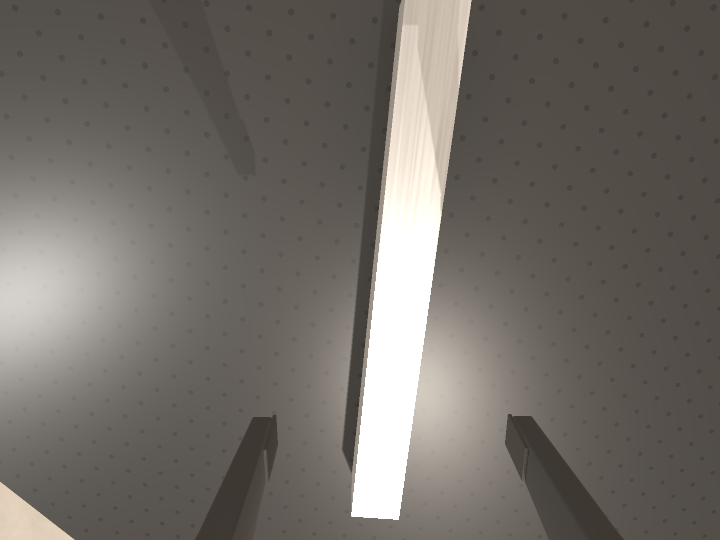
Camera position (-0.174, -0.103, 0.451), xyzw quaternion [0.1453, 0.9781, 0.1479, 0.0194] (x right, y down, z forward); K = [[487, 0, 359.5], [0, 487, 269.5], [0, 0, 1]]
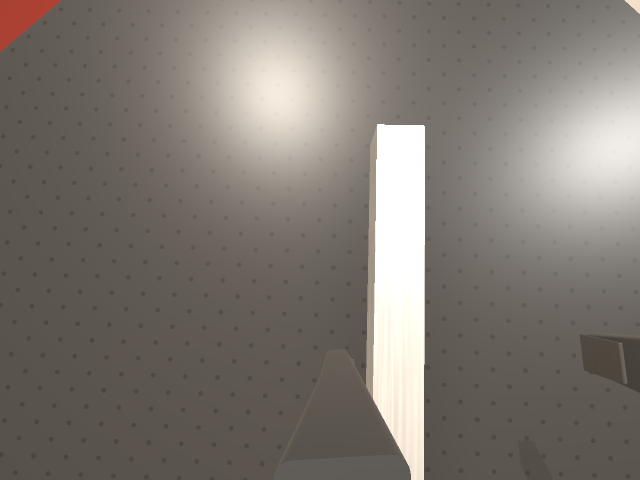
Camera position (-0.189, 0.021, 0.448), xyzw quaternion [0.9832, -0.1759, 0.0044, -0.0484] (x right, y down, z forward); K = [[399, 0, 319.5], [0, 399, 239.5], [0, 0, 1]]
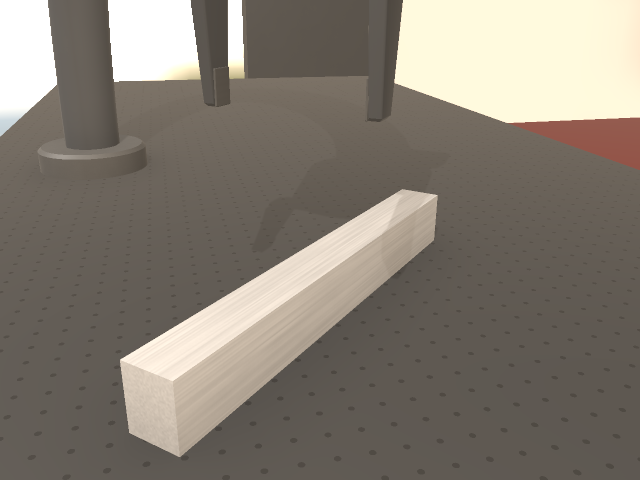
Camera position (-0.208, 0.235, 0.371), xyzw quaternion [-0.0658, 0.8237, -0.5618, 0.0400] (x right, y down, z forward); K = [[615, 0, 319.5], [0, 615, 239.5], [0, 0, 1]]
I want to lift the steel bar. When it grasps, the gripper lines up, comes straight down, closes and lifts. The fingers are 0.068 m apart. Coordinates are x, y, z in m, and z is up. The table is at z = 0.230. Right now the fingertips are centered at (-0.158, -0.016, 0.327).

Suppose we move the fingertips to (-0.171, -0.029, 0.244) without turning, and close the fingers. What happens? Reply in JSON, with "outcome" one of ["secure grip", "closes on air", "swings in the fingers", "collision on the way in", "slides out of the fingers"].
{"outcome": "secure grip"}

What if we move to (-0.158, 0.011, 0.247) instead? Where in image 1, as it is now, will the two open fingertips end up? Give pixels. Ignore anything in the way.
(323, 372) and (467, 372)

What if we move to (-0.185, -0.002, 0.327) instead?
(378, 444) and (604, 443)
